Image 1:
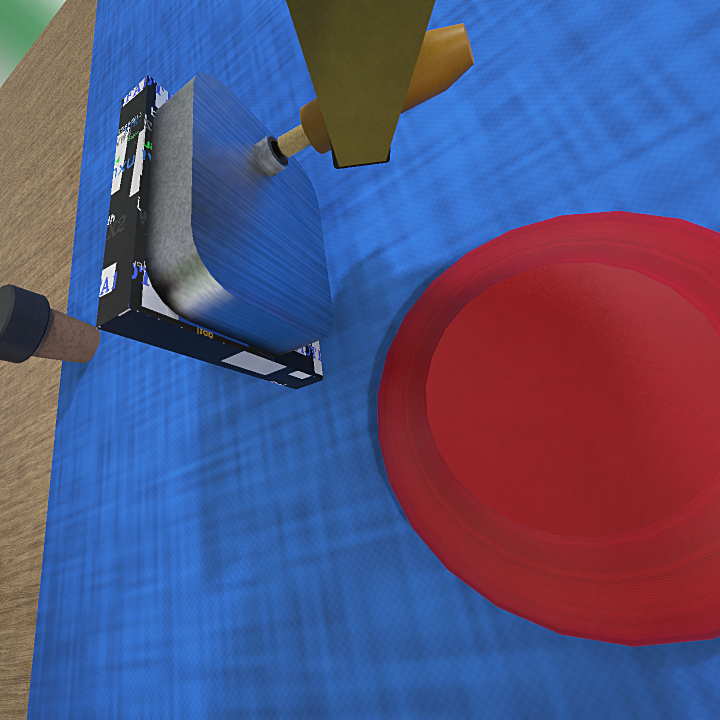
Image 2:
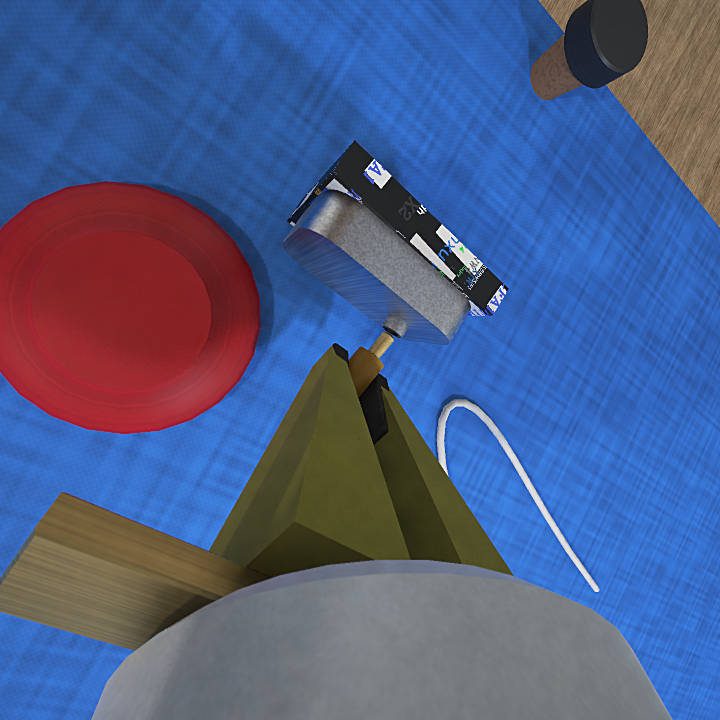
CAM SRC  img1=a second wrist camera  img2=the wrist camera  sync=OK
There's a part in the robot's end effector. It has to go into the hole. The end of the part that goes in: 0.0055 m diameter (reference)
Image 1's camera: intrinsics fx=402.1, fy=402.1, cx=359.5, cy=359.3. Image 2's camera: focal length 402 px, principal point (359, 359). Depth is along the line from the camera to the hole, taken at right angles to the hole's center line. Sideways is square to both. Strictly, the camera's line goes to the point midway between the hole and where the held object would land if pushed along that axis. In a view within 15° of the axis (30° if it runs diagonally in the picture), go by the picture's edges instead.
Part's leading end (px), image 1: (282, 148)
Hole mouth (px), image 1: (278, 151)
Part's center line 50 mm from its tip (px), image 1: (458, 50)
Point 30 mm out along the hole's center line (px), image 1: (370, 87)
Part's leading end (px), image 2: (389, 335)
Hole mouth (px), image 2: (391, 332)
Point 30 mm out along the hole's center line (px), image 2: (349, 397)
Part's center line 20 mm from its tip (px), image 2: (356, 374)
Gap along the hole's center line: 0.15 cm
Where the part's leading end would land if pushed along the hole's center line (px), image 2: (391, 331)
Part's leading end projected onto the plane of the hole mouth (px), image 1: (277, 151)
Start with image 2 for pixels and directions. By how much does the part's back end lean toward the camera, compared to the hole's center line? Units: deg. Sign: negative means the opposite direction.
3
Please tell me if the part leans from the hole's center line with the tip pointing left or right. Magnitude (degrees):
Right, 7°
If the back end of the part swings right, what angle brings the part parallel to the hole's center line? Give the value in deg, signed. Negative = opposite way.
7
